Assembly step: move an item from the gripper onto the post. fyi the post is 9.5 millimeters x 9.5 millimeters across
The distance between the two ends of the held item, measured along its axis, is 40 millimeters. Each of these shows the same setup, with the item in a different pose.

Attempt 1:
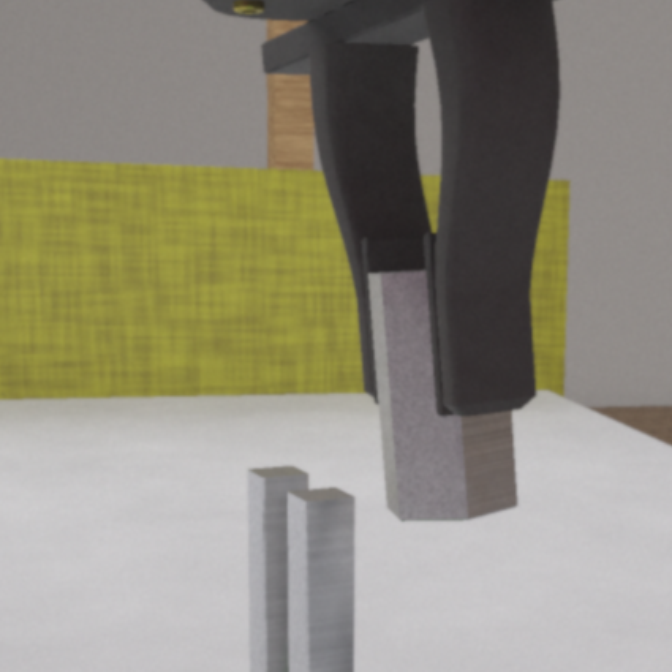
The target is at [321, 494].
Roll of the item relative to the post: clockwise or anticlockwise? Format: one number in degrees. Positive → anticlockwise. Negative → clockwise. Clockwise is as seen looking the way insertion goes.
+16
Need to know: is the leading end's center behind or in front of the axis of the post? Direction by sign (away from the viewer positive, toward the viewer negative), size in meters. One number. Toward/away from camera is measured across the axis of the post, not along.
-0.0208
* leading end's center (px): [451, 508]
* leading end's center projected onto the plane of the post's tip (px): [451, 520]

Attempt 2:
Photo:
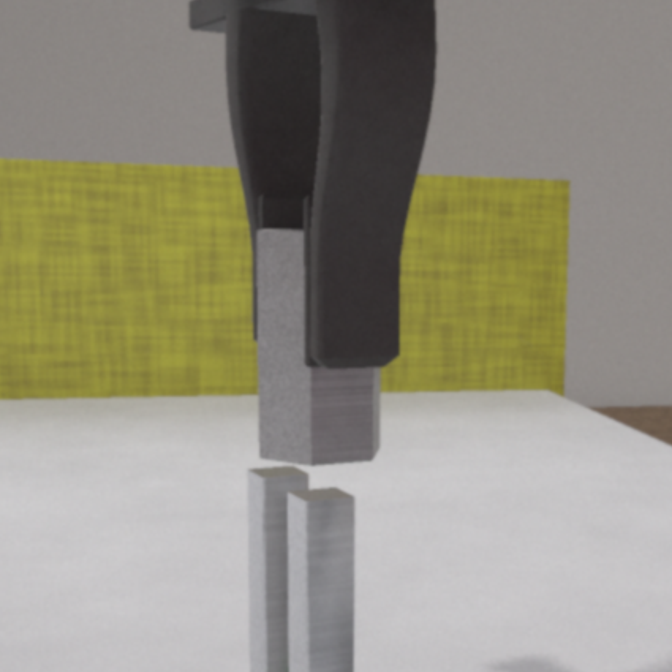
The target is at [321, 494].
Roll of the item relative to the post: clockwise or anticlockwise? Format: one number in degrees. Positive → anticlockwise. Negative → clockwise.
0
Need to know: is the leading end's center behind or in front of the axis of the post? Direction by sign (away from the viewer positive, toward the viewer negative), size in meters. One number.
0.0000
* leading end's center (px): [321, 454]
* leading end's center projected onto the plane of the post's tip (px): [321, 494]
